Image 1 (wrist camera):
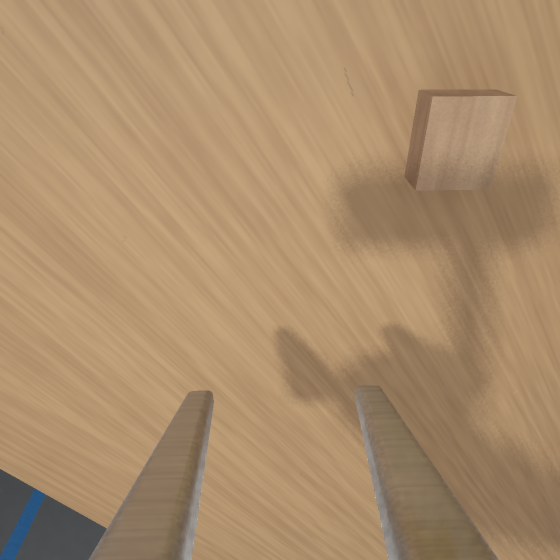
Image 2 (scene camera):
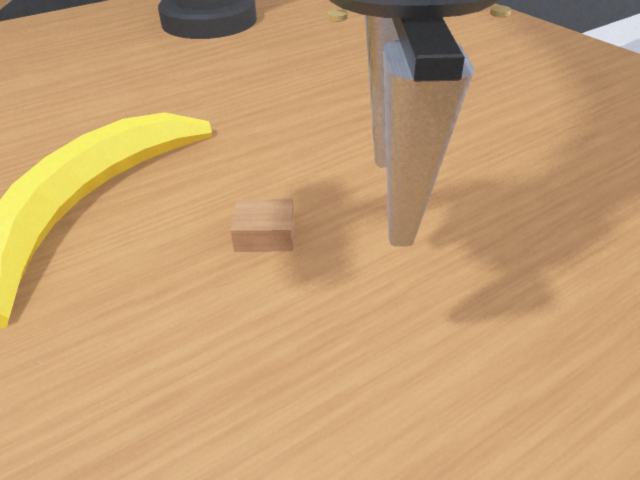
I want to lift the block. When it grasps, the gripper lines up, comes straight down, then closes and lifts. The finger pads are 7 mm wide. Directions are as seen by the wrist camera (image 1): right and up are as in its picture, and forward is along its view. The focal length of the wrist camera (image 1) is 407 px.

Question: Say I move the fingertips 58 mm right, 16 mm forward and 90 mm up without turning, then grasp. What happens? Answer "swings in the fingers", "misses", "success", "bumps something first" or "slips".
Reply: success

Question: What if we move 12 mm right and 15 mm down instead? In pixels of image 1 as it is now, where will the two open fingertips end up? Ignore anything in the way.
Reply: (255, 451) and (397, 446)
